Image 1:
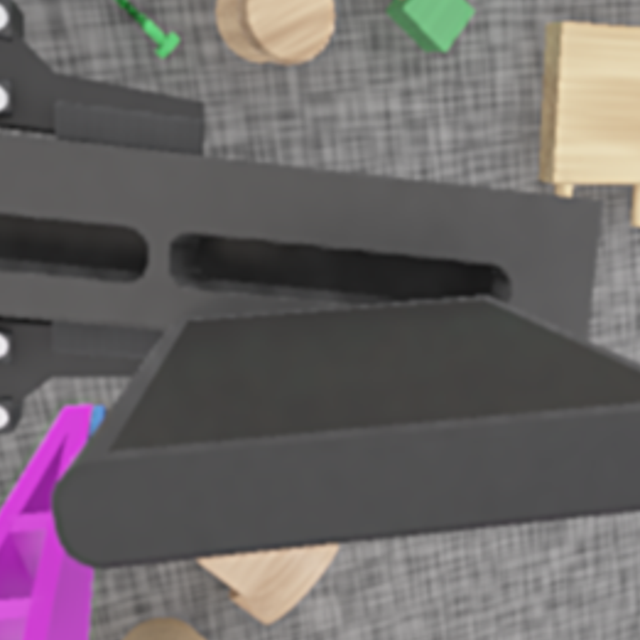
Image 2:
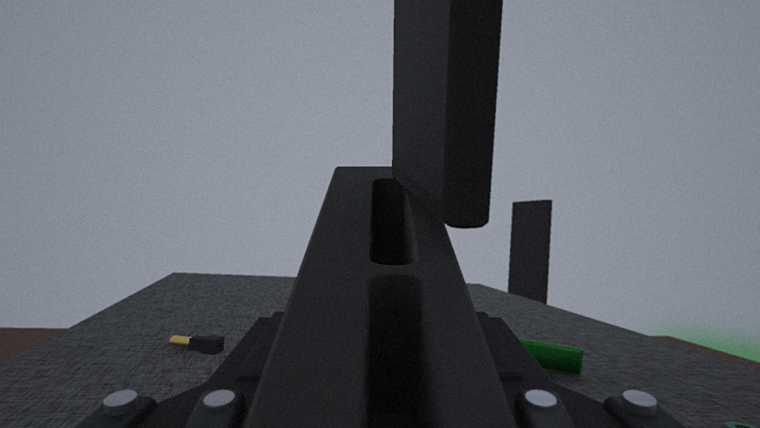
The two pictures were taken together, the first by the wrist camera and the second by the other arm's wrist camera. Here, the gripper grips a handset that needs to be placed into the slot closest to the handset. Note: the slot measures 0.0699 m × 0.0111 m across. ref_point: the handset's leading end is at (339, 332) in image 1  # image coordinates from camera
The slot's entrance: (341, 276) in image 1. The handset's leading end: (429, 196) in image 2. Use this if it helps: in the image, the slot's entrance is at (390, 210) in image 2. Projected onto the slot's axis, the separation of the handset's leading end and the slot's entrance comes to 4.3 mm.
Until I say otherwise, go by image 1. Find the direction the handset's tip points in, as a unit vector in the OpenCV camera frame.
[-0.19, -0.27, 0.94]
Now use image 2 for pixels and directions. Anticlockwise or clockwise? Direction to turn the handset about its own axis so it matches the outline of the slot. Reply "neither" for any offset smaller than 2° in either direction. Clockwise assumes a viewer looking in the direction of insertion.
Clockwise
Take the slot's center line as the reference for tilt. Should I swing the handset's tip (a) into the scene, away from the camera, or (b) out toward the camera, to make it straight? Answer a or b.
a
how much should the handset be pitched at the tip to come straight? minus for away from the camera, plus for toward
-6°
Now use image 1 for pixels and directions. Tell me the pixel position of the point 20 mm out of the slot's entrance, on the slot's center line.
(338, 281)
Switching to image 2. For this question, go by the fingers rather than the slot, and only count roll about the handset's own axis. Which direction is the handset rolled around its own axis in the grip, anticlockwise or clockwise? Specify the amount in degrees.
0°
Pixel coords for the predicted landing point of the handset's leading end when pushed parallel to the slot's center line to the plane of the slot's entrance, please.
(429, 210)
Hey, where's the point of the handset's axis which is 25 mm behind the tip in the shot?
(432, 106)
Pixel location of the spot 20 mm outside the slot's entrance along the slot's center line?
(391, 141)
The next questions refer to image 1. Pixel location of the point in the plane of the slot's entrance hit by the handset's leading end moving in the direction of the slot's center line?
(339, 330)
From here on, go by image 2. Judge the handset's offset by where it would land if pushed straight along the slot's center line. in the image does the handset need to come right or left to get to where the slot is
left
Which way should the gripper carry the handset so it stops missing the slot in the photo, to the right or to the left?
It should carry it to the left.
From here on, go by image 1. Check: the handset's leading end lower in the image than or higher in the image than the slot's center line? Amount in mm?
11 mm lower
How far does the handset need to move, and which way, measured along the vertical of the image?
11 mm toward the top
